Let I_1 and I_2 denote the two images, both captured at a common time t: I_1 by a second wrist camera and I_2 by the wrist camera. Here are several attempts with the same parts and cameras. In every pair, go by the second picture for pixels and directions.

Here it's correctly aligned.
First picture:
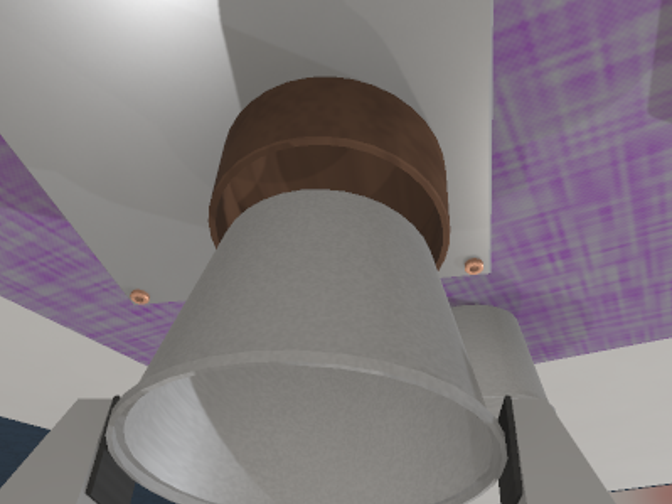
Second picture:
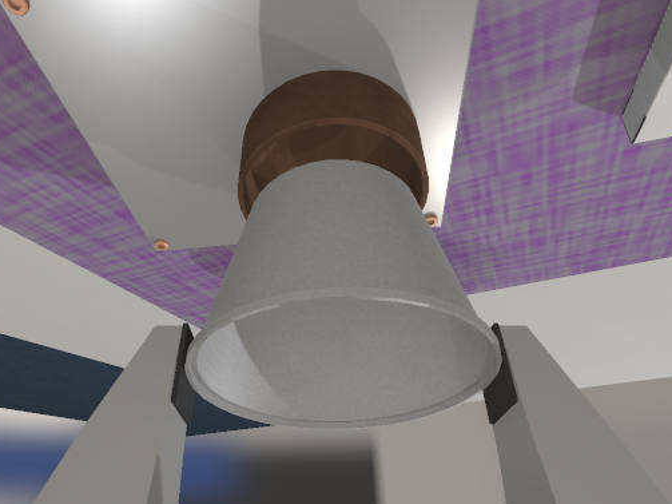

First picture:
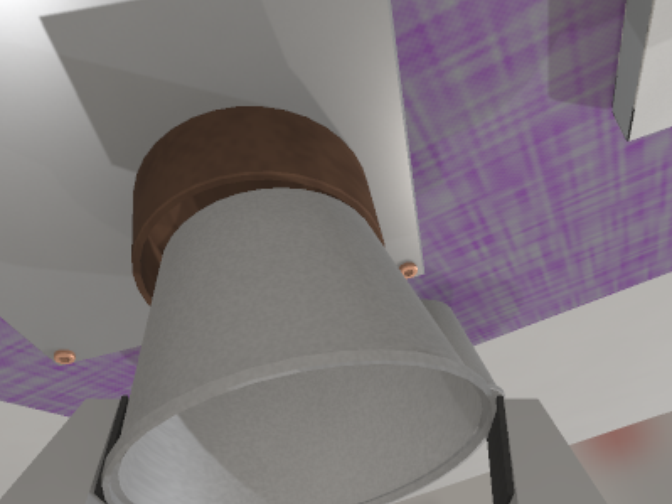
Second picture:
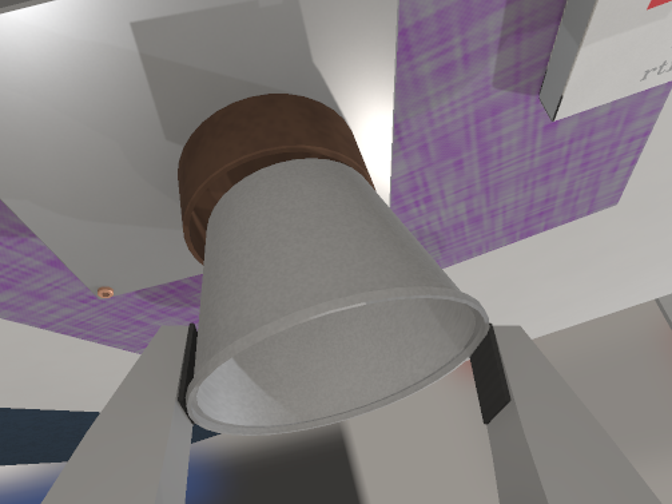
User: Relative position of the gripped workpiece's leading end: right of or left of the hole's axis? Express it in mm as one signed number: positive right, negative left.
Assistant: 2.8

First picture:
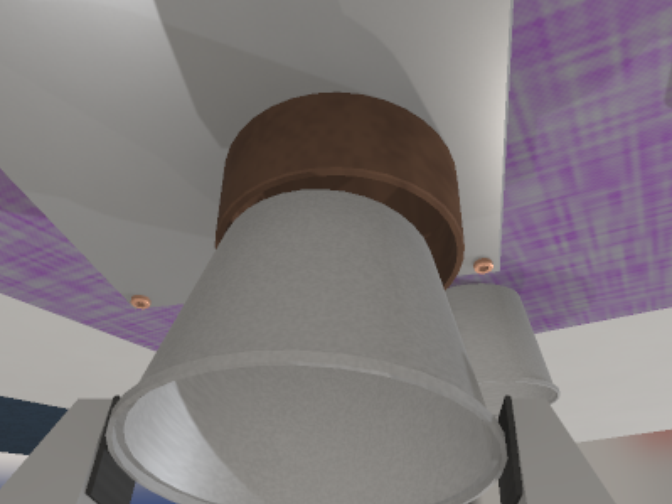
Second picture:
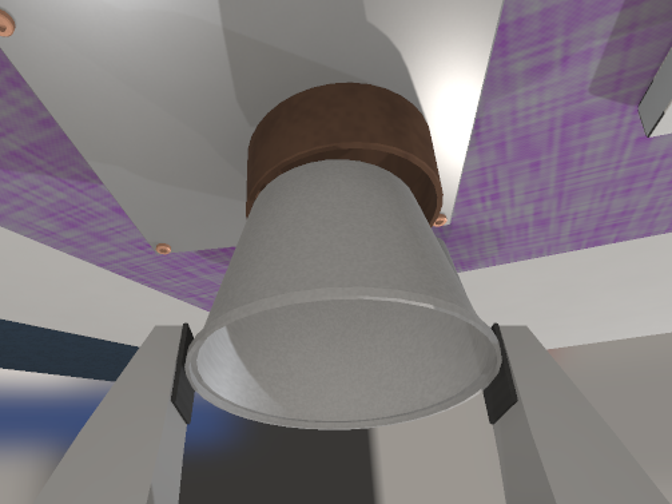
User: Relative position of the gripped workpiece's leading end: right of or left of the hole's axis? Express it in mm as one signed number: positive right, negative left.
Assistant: -3.2

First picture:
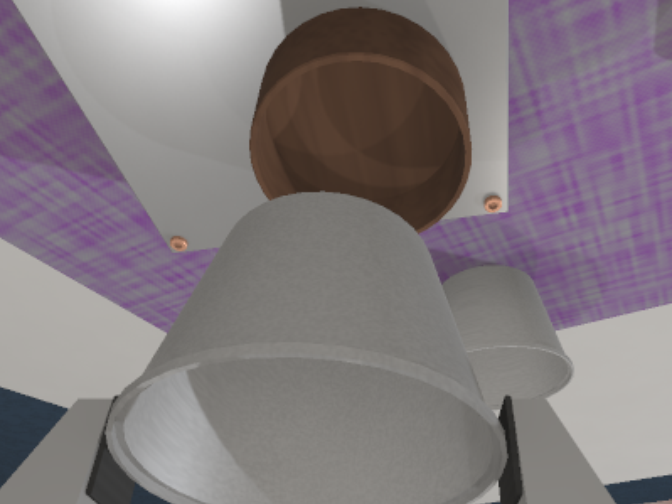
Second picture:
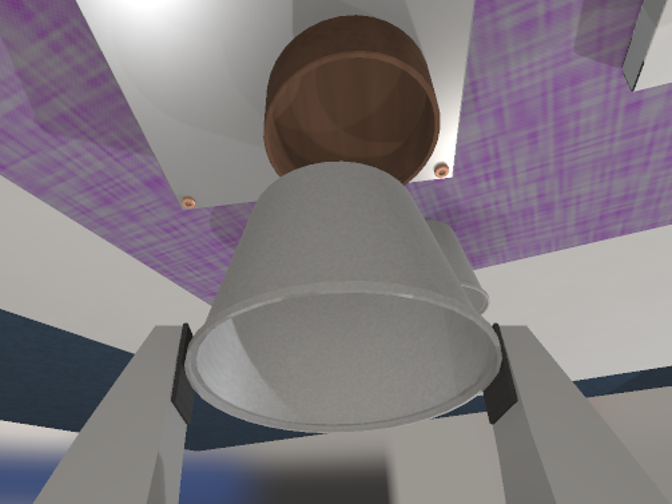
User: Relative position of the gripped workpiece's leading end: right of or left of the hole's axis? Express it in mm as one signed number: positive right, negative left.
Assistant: -7.5

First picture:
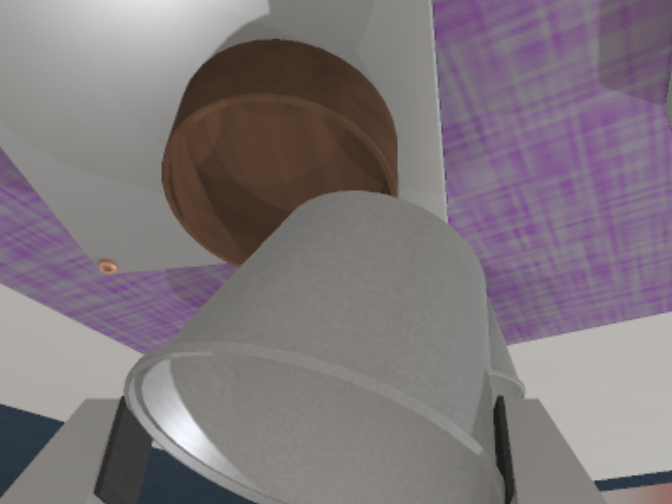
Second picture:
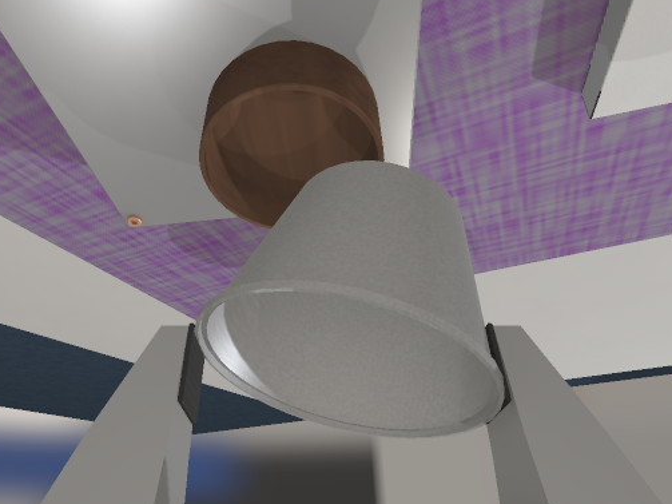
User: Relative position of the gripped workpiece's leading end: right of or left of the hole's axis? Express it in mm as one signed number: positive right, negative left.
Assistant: 25.6

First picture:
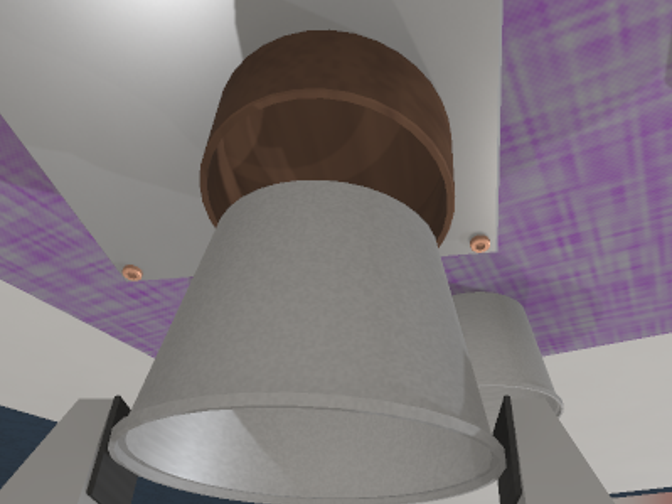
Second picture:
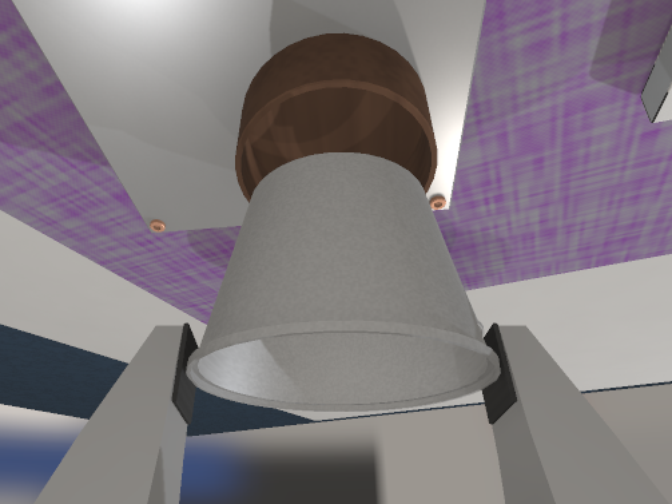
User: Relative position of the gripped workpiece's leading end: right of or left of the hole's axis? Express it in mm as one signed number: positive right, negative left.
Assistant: 0.2
